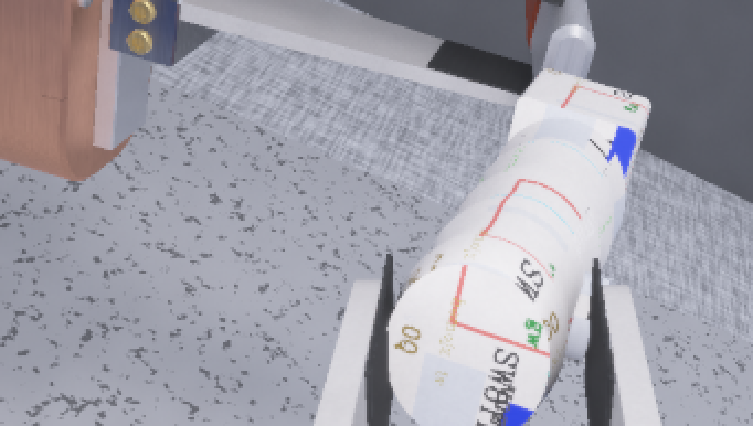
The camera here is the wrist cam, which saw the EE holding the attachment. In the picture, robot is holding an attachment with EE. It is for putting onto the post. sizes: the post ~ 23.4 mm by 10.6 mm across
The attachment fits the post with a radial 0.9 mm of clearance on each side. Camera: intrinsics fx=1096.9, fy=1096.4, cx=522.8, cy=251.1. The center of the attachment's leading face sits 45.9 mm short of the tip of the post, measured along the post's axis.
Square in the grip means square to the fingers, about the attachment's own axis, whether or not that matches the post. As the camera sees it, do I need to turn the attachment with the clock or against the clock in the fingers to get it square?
against
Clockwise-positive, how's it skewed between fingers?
+11°
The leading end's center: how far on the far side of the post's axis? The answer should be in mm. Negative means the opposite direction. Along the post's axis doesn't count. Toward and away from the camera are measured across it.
0
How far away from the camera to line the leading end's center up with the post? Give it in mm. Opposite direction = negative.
0
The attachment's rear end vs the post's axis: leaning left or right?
Left
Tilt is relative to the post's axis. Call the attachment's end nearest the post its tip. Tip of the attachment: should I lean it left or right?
Left.
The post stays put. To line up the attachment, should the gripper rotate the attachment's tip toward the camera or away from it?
Rotate the tip 6° toward the camera.
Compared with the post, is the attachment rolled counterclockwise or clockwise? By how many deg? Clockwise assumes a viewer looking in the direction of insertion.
2° counterclockwise
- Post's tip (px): [564, 76]
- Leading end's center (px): [575, 164]
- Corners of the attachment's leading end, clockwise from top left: [542, 65], [653, 99], [605, 257], [503, 224]
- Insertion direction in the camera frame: [-0.01, -0.51, 0.86]
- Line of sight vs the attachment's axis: 24°
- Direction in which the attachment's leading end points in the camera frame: [0.25, -0.43, 0.87]
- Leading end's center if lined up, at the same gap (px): [575, 163]
